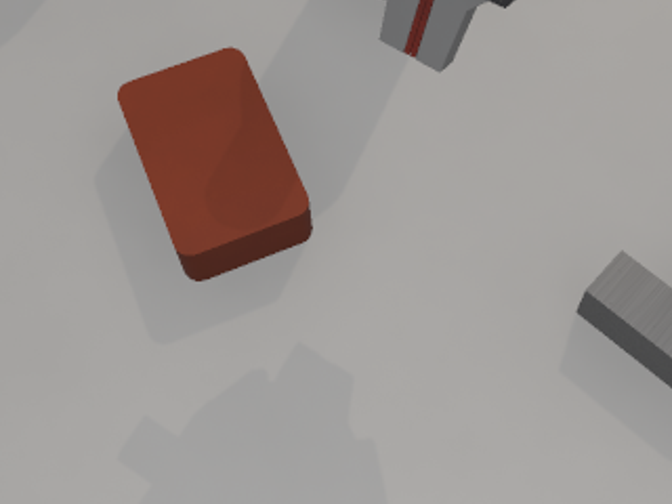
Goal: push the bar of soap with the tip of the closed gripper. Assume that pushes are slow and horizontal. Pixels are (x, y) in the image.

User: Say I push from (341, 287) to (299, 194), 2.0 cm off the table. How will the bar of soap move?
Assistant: It slides, and turns counterclockwise by about 15° (seen from above).
